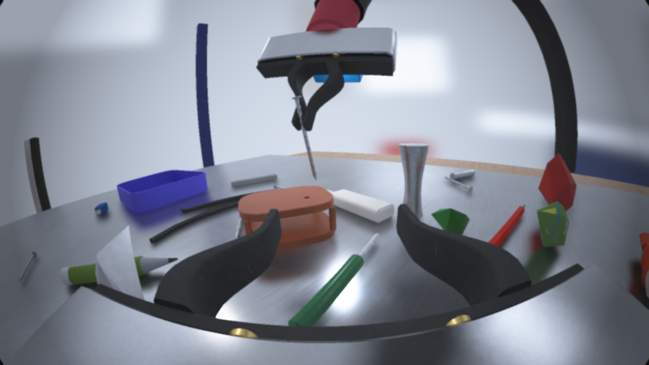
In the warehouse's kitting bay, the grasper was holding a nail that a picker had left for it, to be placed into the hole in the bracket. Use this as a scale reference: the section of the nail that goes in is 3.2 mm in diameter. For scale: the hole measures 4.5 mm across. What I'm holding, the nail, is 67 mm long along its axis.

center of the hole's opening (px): x=306, y=197
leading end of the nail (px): x=316, y=180
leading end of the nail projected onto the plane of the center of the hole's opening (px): x=316, y=190
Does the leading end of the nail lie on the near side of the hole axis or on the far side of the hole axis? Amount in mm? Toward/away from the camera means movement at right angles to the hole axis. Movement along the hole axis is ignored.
Can't tell exactly from this view: probably between 11.0 mm to the far side and 22.0 mm to the far side. A closer look or another angle would help.
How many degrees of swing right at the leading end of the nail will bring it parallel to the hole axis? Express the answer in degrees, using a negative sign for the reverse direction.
-9.2
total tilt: 9.5 degrees
